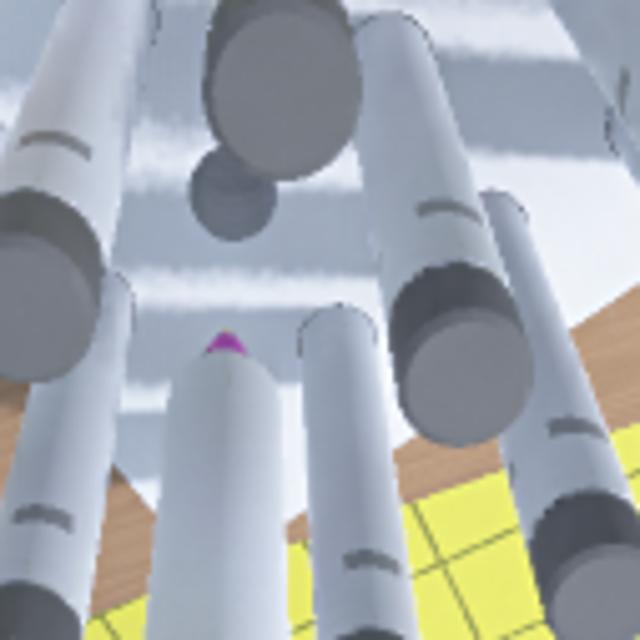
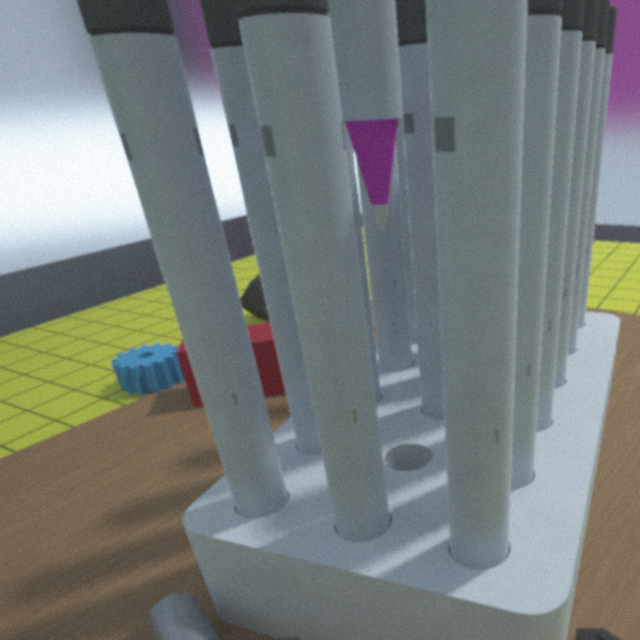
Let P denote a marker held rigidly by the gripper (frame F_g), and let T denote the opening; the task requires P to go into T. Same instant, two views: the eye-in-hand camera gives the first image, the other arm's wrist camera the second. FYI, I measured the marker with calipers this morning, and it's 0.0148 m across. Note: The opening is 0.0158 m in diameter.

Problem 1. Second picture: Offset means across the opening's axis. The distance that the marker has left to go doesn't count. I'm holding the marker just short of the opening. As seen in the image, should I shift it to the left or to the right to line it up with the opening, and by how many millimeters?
To the right, 1.6 mm
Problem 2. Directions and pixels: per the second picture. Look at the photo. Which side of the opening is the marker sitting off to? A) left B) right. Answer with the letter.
A
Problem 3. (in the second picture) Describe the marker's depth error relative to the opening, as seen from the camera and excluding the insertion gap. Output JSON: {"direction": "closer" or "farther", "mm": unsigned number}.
{"direction": "farther", "mm": 3.0}
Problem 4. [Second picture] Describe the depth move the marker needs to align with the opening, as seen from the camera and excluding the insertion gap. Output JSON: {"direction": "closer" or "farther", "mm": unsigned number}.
{"direction": "closer", "mm": 3.0}
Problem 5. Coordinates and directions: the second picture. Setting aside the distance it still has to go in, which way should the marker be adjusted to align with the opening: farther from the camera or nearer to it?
Nearer
